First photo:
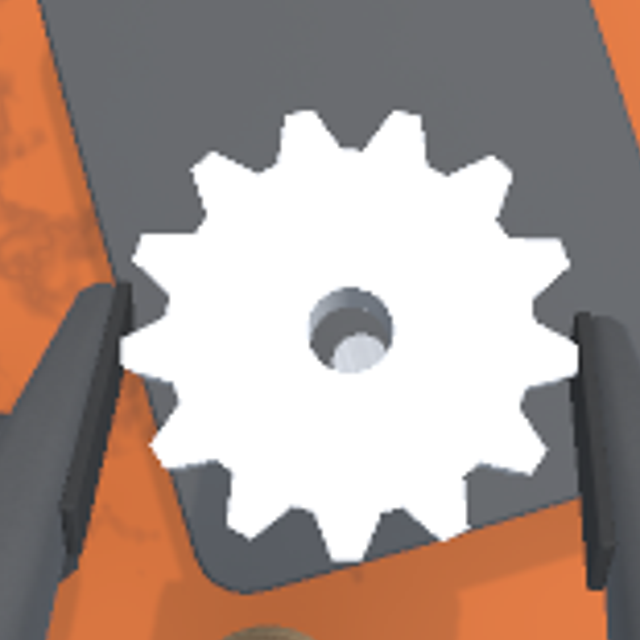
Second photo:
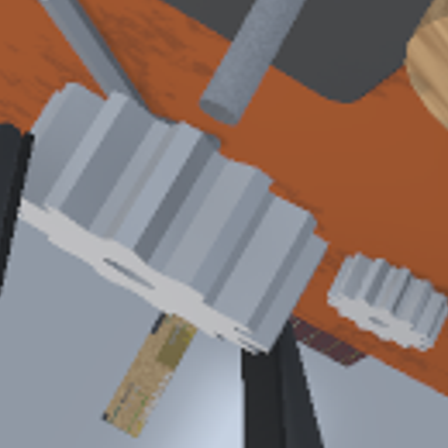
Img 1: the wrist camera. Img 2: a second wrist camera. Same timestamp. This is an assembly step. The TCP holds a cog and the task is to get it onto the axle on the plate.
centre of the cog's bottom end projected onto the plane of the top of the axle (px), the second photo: (219, 118)
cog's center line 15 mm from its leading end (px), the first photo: (350, 332)
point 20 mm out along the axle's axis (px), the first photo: (363, 359)
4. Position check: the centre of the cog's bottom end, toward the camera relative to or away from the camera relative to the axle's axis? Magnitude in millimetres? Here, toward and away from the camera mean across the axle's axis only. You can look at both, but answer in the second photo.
away, 2 mm
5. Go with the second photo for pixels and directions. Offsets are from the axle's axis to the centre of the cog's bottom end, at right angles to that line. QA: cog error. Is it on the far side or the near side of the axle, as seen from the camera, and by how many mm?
Far side, 2 mm
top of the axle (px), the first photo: (360, 362)
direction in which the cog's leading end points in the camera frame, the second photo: [0.51, -0.84, 0.17]
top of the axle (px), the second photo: (218, 112)
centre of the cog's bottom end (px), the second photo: (189, 172)
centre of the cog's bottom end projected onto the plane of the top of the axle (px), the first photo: (349, 347)
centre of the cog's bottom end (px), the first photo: (349, 345)
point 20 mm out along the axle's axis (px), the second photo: (152, 229)
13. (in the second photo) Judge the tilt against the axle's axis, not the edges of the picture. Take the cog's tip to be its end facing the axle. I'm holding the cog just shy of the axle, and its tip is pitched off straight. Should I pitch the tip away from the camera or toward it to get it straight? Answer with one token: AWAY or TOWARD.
AWAY
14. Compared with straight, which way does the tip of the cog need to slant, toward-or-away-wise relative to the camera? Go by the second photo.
Away from the camera
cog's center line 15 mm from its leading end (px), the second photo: (137, 260)
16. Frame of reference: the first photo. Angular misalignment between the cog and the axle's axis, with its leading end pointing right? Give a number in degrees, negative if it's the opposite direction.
-0.1
